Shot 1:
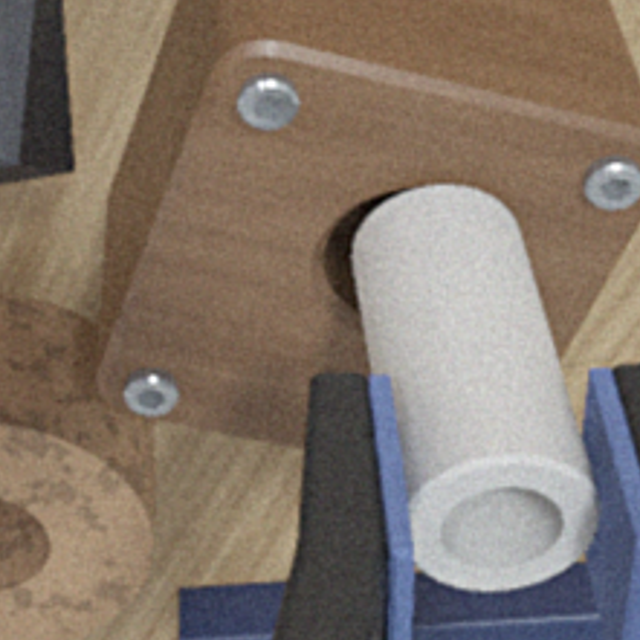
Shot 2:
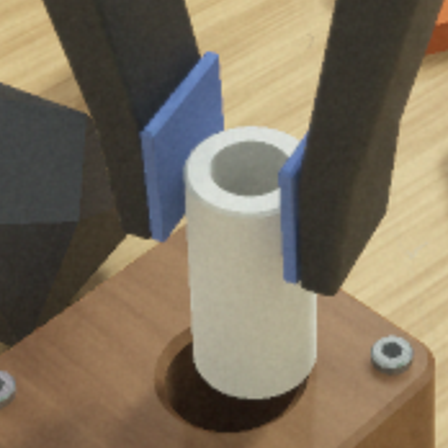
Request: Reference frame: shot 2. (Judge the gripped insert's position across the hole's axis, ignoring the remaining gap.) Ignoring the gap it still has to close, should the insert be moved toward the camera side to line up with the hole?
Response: Yes
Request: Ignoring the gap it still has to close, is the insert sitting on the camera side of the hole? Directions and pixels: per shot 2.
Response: No
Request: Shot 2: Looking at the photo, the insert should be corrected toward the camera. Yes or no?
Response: Yes
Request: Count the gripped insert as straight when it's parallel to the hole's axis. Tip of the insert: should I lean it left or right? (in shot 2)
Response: Right.
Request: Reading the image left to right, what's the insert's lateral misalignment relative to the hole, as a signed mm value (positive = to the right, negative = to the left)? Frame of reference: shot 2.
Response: +3.3 mm
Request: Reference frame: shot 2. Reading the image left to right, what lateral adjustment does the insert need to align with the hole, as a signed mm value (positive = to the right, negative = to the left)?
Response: -3.3 mm
